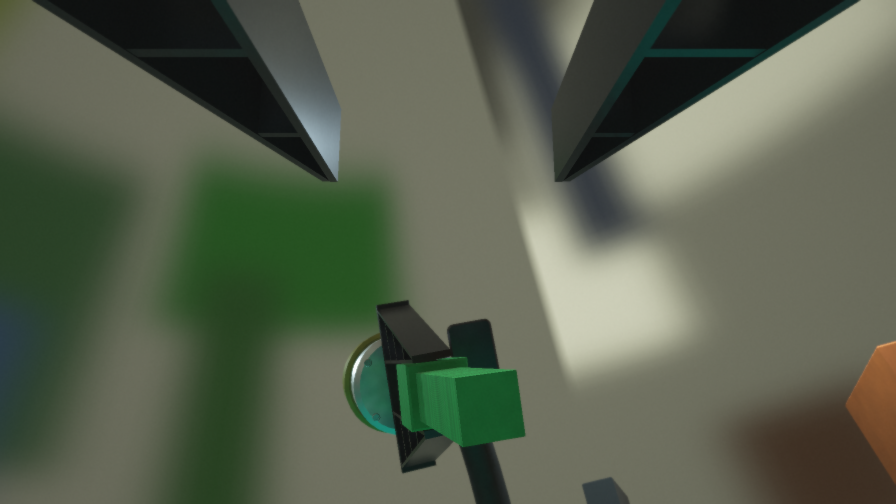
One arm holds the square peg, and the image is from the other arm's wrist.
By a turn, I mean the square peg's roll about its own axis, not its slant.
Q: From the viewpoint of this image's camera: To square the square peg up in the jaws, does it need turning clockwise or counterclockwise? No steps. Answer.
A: counterclockwise
